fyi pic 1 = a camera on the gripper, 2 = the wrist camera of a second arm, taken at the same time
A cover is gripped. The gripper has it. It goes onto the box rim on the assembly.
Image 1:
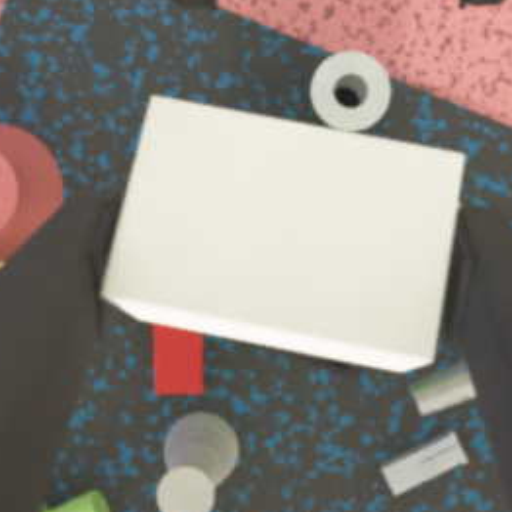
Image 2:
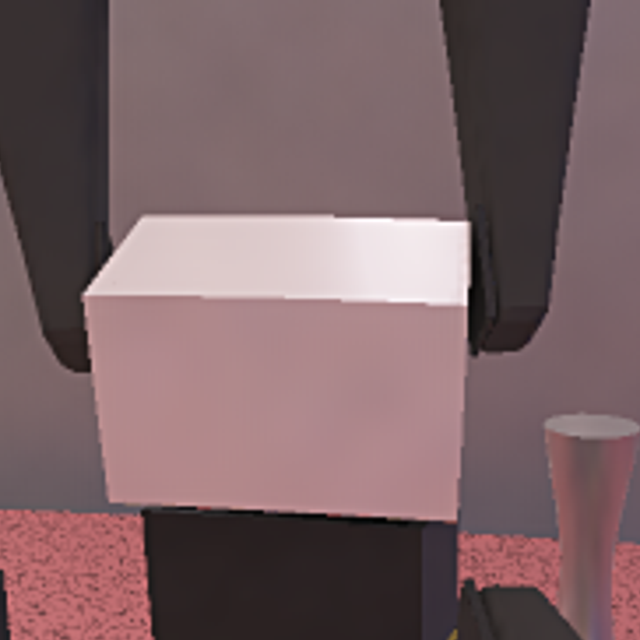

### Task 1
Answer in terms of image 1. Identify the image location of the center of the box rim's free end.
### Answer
[279, 280]
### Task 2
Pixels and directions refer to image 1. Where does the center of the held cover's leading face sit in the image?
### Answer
[286, 261]
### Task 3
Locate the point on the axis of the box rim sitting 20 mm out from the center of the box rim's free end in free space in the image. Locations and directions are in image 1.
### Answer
[278, 295]
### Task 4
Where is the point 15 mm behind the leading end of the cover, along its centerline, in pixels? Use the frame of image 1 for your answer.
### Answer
[286, 242]
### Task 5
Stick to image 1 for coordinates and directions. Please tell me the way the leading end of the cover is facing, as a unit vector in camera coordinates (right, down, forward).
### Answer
[0.00, 0.23, 0.97]
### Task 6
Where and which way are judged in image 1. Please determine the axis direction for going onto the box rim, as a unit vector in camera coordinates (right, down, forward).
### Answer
[0.00, -0.02, 1.00]
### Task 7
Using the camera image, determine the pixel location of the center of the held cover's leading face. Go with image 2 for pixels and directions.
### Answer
[295, 455]
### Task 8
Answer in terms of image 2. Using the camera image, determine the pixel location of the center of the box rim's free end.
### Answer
[304, 493]
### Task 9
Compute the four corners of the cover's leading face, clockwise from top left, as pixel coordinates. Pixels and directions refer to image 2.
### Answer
[160, 400], [461, 413], [457, 523], [109, 504]
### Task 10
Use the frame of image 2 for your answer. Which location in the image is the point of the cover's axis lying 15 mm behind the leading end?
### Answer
[291, 345]
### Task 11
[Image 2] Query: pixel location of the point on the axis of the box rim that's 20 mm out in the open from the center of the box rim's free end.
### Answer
[298, 338]
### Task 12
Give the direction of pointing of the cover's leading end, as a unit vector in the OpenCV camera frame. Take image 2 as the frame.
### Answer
[0.05, 0.80, 0.60]
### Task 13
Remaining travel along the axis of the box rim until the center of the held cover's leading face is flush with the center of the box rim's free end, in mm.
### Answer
6.0 mm
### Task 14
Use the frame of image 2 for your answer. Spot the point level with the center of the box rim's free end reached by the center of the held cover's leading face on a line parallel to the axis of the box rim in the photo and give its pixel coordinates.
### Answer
[297, 501]
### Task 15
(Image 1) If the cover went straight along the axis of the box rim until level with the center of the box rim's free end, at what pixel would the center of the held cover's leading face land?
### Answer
[286, 259]
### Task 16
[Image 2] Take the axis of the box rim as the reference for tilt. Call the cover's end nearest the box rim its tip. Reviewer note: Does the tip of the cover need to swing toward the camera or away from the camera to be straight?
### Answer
The tip needs to swing 15° toward the camera.
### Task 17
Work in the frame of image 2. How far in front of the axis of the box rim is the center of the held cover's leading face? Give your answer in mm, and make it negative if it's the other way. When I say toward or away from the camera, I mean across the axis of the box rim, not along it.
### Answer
3.6
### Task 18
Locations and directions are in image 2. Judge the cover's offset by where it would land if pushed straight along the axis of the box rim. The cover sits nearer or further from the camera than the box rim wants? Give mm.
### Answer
Nearer, 3.6 mm.
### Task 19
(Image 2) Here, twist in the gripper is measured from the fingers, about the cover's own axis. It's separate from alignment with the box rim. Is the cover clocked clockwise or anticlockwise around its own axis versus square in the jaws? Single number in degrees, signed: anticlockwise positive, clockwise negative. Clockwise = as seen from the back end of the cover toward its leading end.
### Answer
-10
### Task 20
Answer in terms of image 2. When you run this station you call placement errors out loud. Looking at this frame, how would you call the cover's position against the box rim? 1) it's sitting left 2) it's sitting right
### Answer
1
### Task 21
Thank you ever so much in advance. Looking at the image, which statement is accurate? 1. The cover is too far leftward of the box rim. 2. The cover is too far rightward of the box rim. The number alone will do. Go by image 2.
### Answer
1
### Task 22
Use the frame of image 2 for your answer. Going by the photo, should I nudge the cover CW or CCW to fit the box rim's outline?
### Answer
Nudge it 11° CW.
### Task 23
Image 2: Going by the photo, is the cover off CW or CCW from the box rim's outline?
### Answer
It's off 11° CCW.
